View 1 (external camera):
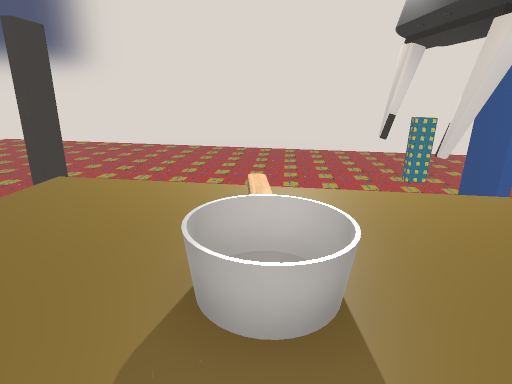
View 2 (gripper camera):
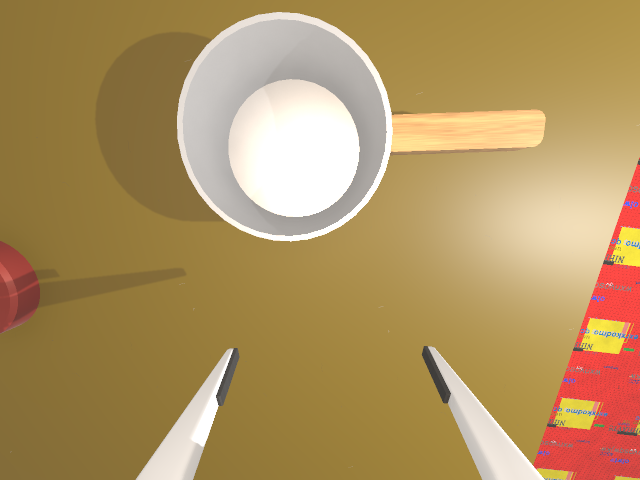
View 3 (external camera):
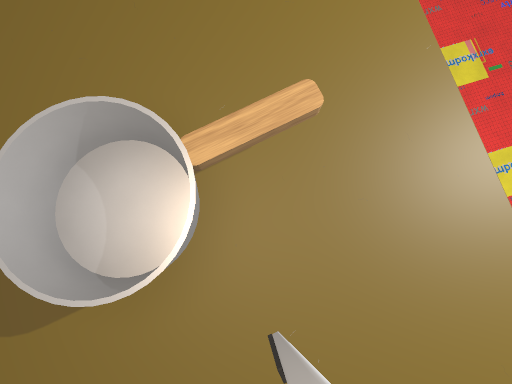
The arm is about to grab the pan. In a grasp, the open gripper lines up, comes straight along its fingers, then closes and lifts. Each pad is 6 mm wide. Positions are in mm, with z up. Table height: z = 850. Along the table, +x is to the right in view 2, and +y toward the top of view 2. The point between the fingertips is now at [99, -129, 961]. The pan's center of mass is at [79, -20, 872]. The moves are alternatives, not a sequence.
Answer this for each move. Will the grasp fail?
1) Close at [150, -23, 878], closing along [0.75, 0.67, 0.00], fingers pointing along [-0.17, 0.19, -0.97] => Yes.
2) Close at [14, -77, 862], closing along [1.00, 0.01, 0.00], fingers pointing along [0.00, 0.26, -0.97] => Yes.
